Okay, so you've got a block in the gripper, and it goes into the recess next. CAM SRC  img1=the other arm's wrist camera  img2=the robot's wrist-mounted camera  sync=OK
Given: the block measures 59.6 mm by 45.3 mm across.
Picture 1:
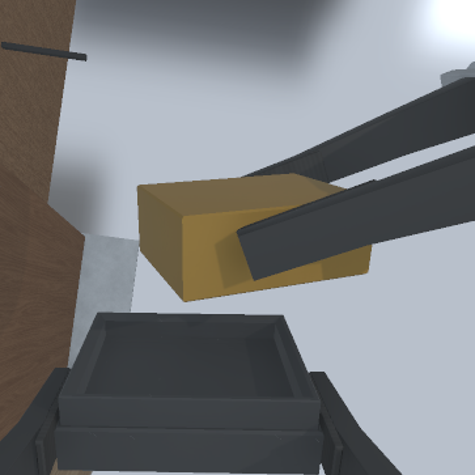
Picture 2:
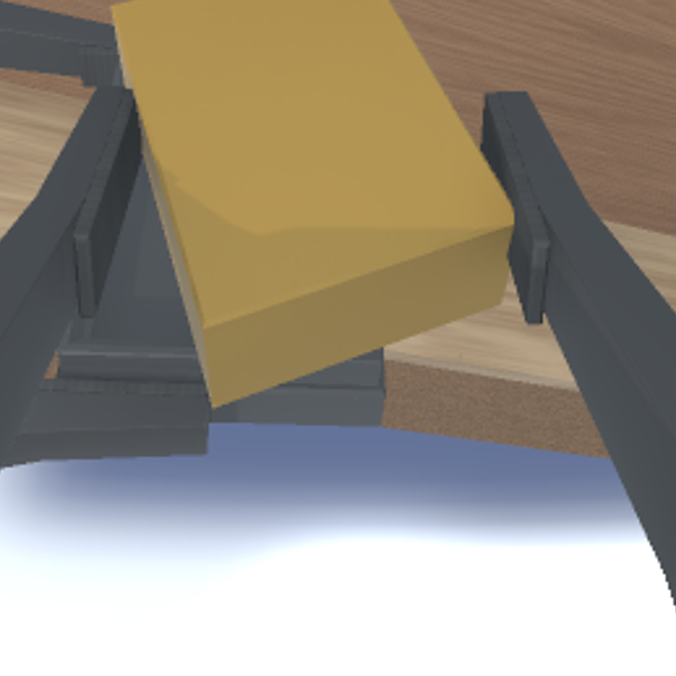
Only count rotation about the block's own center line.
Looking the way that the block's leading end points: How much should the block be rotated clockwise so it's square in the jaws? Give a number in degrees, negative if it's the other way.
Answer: 20

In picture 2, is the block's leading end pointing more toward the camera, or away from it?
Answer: away

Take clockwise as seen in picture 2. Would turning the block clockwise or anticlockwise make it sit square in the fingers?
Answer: clockwise

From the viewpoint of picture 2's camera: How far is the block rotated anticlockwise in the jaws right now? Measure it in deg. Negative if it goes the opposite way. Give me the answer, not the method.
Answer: 20
